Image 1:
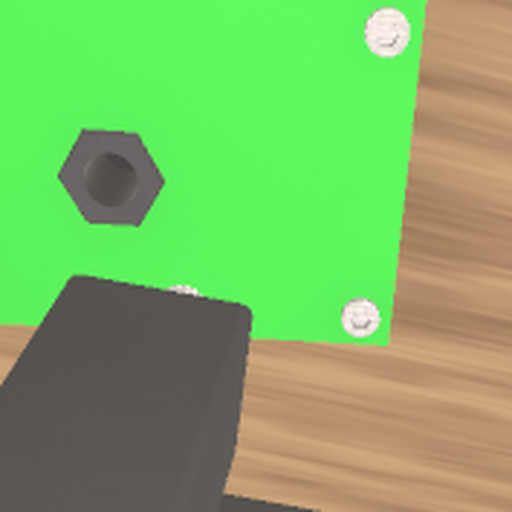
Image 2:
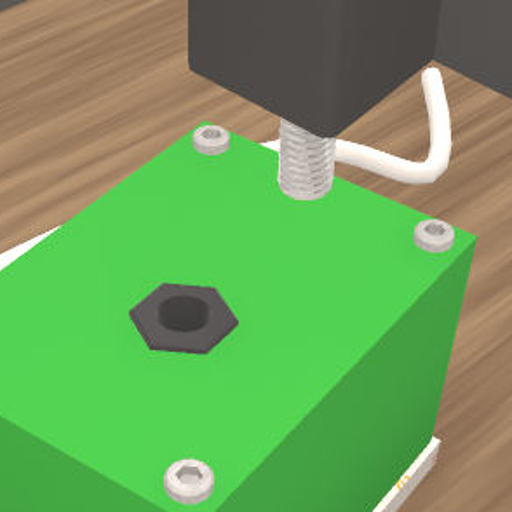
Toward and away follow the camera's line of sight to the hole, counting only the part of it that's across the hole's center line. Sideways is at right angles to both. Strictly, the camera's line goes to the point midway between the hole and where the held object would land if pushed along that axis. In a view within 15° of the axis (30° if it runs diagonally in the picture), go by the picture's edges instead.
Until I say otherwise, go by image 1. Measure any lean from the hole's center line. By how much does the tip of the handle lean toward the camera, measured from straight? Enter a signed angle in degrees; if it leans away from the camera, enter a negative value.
2.9°

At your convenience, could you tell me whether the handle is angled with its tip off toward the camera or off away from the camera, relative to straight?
Toward

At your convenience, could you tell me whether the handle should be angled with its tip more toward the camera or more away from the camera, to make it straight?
Away

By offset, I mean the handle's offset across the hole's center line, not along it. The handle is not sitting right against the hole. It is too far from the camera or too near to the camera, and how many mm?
Too far from the camera, by 6.7 mm.

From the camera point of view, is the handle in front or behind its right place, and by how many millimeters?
Behind, 6.7 mm

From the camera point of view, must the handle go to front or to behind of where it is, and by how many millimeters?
To front, 6.7 mm

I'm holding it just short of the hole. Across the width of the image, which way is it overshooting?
To the right.

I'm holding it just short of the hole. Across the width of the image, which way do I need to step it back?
To the left.

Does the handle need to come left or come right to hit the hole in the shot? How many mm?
Left, 16.4 mm

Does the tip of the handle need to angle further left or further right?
Further left

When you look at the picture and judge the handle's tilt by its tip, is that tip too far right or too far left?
The tip is too far right.
